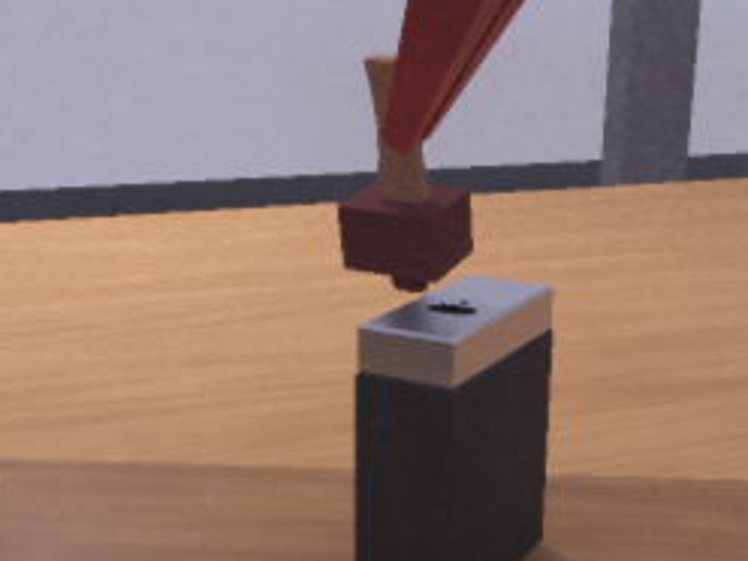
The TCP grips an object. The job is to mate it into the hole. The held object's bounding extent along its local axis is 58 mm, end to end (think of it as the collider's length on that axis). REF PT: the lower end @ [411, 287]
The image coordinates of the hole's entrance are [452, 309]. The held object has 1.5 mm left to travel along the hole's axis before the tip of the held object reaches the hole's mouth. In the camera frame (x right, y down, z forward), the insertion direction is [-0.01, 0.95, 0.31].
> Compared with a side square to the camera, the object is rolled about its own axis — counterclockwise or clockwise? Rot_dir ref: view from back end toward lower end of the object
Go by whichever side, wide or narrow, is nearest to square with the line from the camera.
clockwise

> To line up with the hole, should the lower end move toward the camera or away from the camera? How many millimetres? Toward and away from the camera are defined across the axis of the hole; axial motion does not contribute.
Can't tell exactly from this view: somewhere between 19 mm toward and 7 mm toward. A closer look or another angle would help.

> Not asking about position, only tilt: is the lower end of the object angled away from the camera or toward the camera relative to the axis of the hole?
away

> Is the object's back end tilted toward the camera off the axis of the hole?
yes

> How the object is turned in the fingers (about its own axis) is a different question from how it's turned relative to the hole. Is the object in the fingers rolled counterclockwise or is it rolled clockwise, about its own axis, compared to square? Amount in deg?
Unclear from this view: probably between 19° clockwise and 14° counterclockwise. A closer look or another angle would help.

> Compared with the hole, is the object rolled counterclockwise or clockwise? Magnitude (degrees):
Hard to tell from this view: somewhere between 18° clockwise and 15° counterclockwise. A closer look or another angle would help.
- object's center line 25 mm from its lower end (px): [403, 193]
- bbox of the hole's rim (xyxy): [427, 303, 476, 315]
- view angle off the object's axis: 66°
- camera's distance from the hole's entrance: 28.9 cm
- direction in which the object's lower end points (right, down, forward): [0.08, 0.88, 0.47]
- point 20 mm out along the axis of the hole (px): [454, 227]
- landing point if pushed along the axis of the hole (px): [411, 293]
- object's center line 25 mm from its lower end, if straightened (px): [412, 188]
